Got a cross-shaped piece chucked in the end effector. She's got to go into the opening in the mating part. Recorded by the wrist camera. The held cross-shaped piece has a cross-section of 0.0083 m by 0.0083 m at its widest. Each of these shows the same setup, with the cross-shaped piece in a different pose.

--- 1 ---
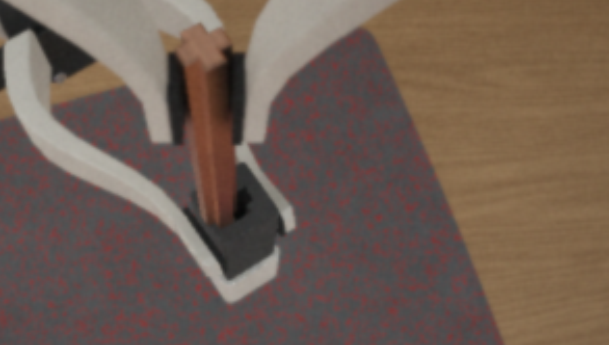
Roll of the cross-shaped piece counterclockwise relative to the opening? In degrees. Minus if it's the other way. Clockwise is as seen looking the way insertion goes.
-3

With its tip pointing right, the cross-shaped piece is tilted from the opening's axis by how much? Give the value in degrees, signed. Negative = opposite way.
-1

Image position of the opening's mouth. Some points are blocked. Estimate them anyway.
[234, 202]

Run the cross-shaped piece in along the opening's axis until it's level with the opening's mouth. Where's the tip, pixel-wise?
[219, 214]

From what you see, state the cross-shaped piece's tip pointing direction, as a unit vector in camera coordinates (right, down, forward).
[0.05, 0.43, 0.90]

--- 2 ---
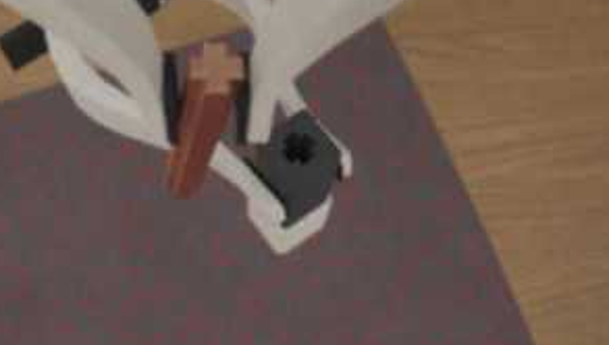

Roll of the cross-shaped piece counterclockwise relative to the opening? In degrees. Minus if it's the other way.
-32

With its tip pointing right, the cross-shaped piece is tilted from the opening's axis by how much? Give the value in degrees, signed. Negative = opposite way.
-8

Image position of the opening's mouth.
[299, 147]

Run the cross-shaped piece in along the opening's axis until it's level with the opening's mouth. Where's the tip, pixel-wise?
[182, 187]

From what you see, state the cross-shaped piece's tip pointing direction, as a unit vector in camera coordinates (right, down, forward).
[-0.10, 0.29, 0.95]

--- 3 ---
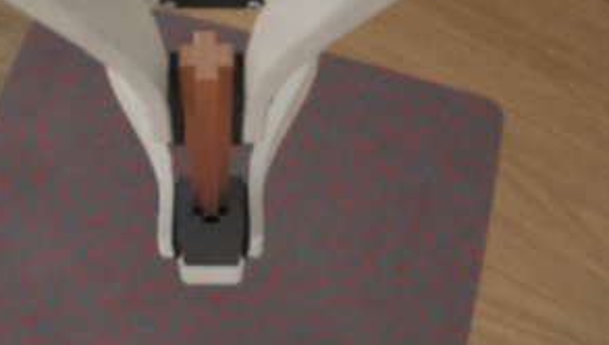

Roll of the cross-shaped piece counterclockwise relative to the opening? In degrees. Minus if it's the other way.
0

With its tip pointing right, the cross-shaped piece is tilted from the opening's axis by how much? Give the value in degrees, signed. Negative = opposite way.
0

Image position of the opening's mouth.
[210, 206]

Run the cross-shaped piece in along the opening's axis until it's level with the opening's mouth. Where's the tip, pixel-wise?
[210, 206]

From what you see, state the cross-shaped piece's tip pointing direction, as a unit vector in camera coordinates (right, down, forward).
[0.02, 0.37, 0.93]
